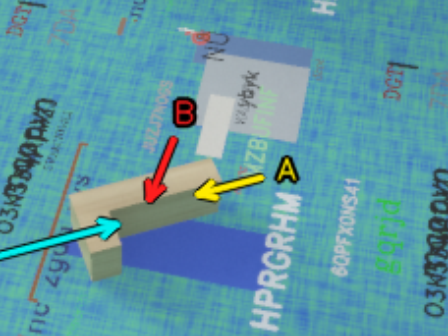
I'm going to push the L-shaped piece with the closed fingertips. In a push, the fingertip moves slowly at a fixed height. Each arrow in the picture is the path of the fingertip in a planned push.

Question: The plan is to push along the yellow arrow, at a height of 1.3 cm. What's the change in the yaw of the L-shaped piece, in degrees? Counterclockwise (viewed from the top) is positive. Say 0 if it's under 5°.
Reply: 0
